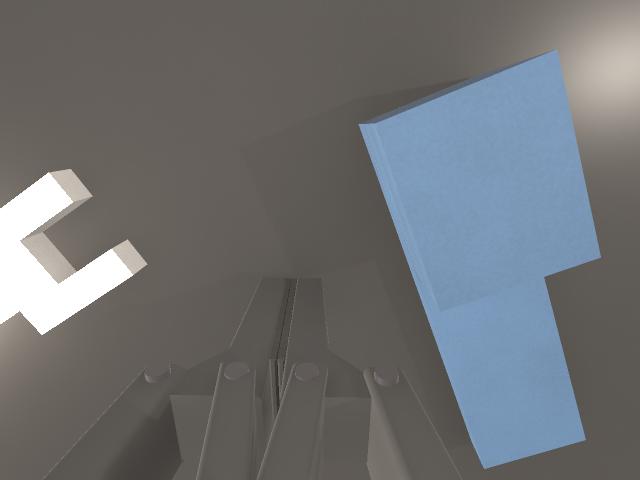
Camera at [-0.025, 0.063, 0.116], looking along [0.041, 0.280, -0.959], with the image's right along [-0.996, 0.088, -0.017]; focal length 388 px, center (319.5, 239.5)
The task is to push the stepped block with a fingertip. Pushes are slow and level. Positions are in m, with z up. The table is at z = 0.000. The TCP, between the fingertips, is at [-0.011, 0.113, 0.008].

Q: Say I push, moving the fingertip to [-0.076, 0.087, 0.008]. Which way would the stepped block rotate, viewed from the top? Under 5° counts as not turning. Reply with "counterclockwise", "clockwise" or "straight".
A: clockwise
